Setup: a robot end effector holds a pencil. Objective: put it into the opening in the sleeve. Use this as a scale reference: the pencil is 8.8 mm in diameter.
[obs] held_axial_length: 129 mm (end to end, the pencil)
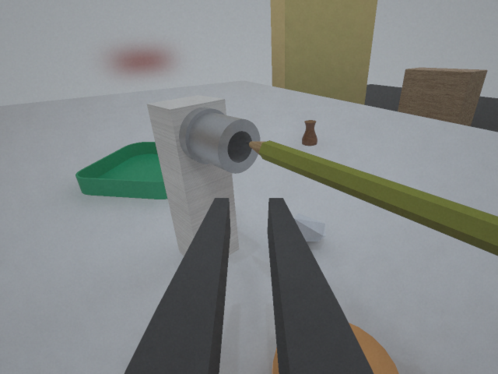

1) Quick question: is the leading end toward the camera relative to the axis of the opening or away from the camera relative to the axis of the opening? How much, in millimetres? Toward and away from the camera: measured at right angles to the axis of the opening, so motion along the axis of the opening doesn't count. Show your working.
Leading end at (246, 142), opening at (240, 147)
Gap along the axis ≈ 5.1 mm
Pushed straight in, it lands at (239, 140)
Its miss has a component of 2.5 px toward the camera
Scale that way ≈ 1.53 px/mm
Offset = 2.5 / 1.53 = 1.6 mm
So: toward, 1.6 mm
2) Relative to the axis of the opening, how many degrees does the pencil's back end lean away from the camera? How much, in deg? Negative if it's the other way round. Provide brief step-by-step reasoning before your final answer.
Leading end at (246, 142)
50 mm back along its center line: (336, 175)
If it were straight, that would be at (338, 170)
The difference has a component of 0.1 px toward the camera
At about 1.4 px/mm, that's 0.1 / 1.4 = 0.1 mm
Its back end leans asin(0.1 / 50) = 0° that way
So: 0
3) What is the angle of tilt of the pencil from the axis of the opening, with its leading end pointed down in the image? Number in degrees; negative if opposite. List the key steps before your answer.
Leading end at (246, 142)
50 mm back along its center line: (336, 175)
If it were straight, that would be at (338, 170)
The difference has a component of 6.2 px down in the image
At about 2.88 px/mm, that's 6.2 / 2.88 = 2.2 mm
Its back end leans asin(2.2 / 50) = 3° that way, so its leading end points up in the image
So: -3
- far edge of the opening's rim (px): (251, 150)
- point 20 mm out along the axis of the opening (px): (268, 156)
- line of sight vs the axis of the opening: 41°
